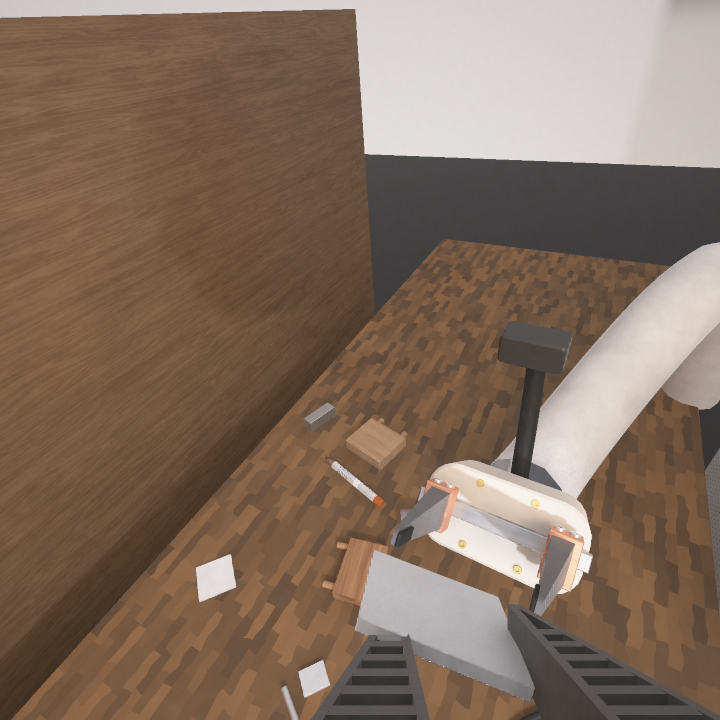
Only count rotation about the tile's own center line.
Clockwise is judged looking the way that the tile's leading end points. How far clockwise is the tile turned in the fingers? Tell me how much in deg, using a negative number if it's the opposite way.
18
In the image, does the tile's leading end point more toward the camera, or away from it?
away
